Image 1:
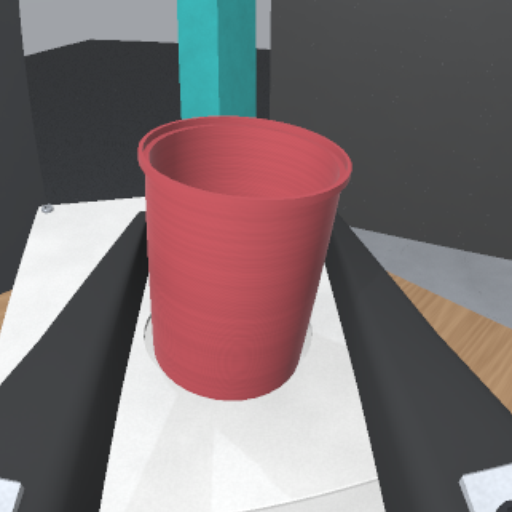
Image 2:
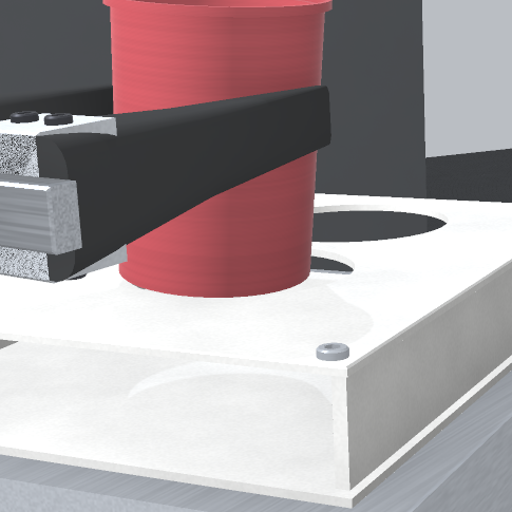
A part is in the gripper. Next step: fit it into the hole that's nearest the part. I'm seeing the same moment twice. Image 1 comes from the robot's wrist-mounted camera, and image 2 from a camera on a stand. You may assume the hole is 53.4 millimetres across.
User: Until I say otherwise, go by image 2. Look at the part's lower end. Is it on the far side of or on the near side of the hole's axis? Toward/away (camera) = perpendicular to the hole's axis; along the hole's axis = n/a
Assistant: Near side
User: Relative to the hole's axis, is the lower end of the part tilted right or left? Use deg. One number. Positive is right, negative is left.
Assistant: -3.6
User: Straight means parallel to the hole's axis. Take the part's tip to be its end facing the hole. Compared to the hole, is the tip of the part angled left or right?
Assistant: Left.
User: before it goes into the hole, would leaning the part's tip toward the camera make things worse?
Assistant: no
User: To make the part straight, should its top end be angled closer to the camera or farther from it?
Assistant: It should be angled farther from the camera.
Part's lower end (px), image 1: [227, 344]
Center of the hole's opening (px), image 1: [227, 328]
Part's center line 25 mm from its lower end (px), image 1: [233, 278]
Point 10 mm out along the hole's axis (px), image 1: [227, 304]
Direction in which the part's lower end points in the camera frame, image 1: [-0.08, 0.91, 0.40]
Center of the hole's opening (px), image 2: [241, 269]
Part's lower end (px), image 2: [215, 269]
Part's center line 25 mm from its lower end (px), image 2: [216, 162]
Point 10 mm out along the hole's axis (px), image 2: [239, 228]
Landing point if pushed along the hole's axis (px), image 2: [215, 278]
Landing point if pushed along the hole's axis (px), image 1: [227, 349]
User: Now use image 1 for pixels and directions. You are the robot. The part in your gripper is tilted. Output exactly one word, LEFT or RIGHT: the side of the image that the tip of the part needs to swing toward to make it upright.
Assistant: RIGHT
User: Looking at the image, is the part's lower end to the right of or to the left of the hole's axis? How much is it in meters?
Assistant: 0.000 m
